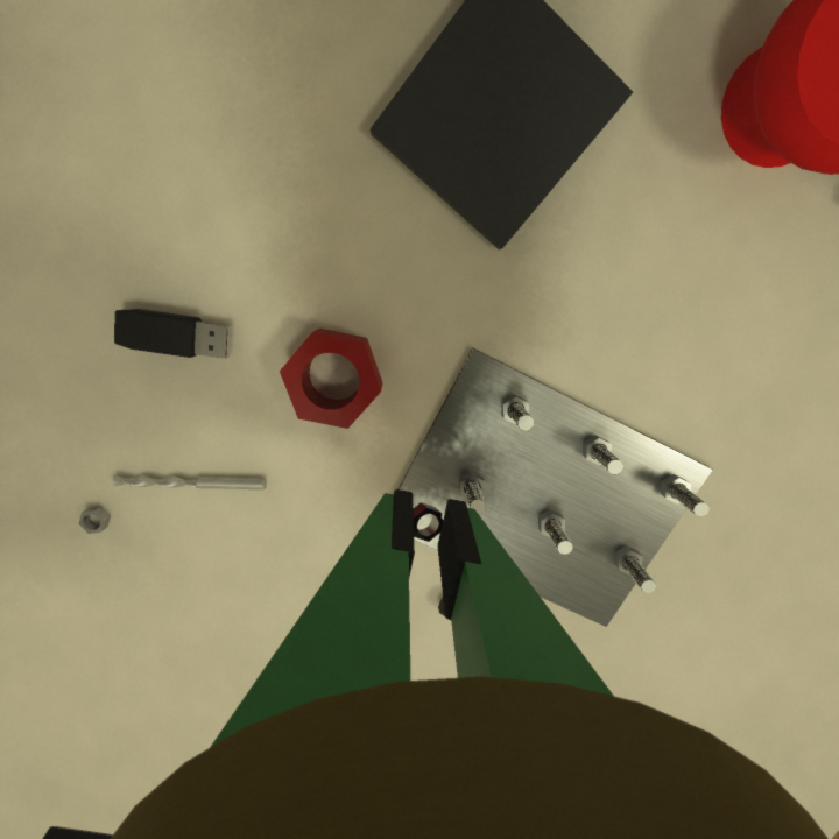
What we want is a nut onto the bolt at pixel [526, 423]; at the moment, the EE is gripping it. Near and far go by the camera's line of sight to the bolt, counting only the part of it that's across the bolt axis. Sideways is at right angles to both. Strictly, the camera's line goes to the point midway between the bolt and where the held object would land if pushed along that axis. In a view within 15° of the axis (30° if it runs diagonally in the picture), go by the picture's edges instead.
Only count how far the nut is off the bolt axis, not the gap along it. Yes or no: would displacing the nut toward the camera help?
Yes

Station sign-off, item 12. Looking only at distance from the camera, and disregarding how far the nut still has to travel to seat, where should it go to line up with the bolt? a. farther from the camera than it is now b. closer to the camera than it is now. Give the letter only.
b

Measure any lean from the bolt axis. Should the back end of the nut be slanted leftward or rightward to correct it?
It should be slanted leftward.

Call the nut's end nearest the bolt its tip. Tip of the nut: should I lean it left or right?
Right.

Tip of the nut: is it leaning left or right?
Left.

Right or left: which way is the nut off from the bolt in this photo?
It's off to the left.

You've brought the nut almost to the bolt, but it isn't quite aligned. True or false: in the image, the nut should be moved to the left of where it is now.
False

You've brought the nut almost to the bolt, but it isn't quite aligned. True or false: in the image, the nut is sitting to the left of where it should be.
True
